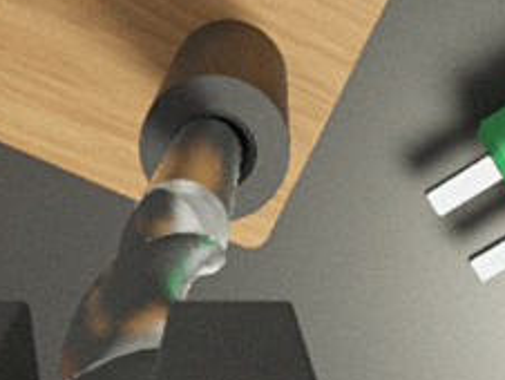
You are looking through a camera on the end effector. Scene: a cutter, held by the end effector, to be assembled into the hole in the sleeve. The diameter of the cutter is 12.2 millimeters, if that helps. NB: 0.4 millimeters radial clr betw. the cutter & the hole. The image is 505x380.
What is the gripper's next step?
Swing the cutter's tail end 6.9° to the far side, pivoting on its leading end. Shift the cutter 1.4 mm right and 1.3 mm to the far side. Then push it straight in.
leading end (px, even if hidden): [206, 151]
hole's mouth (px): [214, 151]
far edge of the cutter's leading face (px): [201, 178]
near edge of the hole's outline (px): [222, 118]
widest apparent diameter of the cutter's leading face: 55 px
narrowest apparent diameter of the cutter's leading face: 53 px
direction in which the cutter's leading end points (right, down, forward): [-0.01, -0.34, 0.94]
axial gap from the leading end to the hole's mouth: 5.3 mm
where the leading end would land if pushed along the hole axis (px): [208, 143]
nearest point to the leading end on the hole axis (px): [212, 160]
